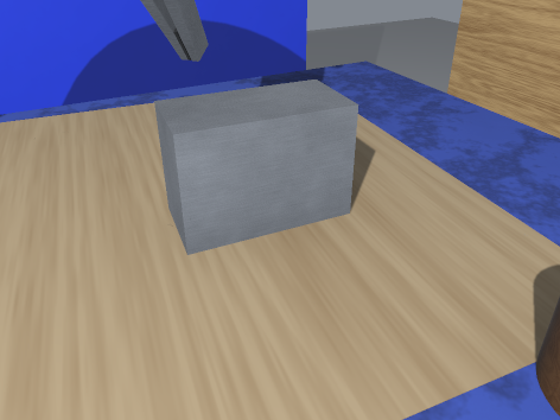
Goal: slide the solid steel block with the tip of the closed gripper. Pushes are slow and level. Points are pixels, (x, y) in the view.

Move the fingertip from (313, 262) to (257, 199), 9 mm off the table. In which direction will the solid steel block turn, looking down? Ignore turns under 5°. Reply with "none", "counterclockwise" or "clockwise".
none
